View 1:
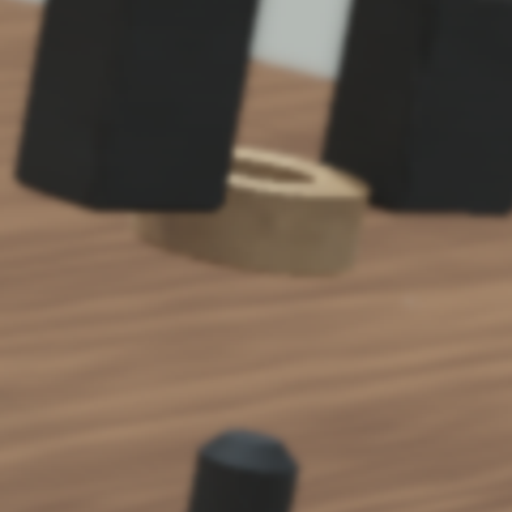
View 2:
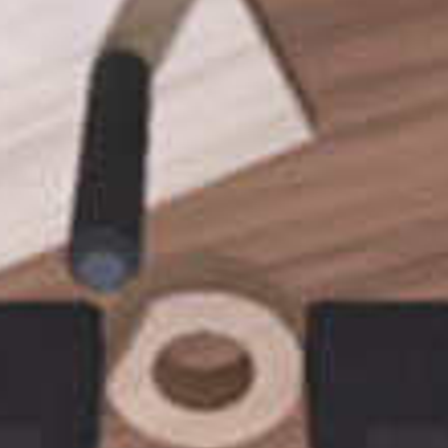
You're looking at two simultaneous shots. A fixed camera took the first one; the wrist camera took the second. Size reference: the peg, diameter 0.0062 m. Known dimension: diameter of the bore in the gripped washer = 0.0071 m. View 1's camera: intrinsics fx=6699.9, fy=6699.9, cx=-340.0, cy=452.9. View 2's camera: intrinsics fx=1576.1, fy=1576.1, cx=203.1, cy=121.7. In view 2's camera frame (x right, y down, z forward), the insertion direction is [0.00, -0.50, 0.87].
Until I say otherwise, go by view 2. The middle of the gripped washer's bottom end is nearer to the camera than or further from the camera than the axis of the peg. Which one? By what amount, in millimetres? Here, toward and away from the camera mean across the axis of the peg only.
Nearer, 4.4 mm
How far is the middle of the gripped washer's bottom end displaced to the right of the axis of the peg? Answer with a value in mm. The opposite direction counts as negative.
7.6
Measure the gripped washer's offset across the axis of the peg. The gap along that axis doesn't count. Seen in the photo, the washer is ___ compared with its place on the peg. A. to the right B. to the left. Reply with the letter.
A
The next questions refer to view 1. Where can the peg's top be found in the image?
(252, 436)
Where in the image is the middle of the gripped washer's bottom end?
(241, 250)
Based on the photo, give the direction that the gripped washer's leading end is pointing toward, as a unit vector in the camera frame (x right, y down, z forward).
[-0.16, 0.96, 0.22]
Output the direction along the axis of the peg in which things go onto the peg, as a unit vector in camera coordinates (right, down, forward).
[-0.16, 0.96, 0.22]
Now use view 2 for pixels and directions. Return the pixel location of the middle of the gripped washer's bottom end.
(203, 328)
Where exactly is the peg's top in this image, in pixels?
(102, 270)
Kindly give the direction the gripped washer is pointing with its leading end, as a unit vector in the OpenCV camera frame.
[0.00, -0.50, 0.87]
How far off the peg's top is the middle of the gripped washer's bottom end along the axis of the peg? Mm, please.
12.4 mm
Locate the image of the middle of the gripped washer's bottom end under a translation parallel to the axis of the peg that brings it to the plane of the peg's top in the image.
(203, 228)
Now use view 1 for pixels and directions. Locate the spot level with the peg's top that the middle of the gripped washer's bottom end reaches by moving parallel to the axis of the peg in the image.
(203, 456)
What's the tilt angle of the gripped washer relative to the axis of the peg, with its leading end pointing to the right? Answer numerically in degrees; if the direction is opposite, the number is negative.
0
